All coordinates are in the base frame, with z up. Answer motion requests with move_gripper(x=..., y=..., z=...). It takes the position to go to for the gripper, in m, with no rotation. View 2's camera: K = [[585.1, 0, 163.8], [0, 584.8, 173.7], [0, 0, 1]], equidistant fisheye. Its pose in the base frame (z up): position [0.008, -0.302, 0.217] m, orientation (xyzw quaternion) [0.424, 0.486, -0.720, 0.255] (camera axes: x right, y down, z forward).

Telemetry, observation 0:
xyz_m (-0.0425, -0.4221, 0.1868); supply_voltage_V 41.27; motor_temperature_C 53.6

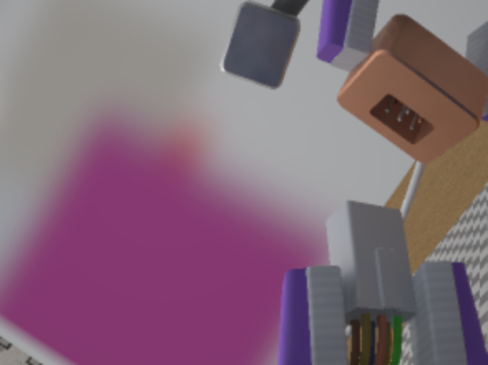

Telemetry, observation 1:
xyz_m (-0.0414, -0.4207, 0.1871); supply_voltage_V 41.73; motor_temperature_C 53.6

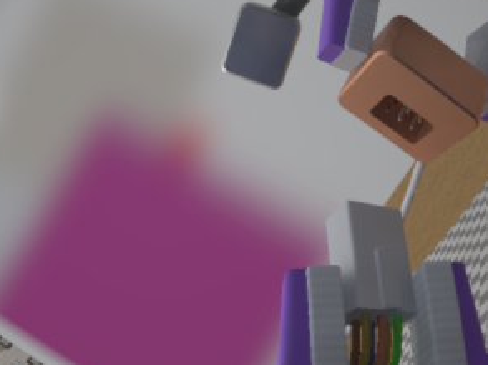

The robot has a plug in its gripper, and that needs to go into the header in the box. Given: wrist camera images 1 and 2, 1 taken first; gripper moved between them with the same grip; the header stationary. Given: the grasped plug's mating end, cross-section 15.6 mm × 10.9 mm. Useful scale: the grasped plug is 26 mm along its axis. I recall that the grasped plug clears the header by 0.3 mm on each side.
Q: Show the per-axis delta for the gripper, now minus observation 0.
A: (0.0011, 0.0014, 0.0003)
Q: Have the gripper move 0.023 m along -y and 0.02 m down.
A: move_gripper(x=-0.0414, y=-0.4437, z=0.1671)
